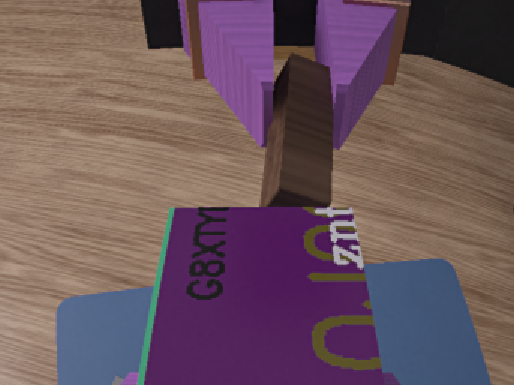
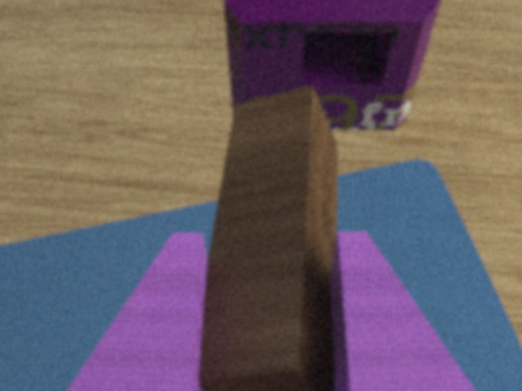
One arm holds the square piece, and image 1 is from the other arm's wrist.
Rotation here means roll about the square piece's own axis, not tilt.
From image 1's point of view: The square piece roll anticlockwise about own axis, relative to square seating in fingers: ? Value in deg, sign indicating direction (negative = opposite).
-21
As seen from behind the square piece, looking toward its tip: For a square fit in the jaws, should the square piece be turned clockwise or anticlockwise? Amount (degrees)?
clockwise, 21°
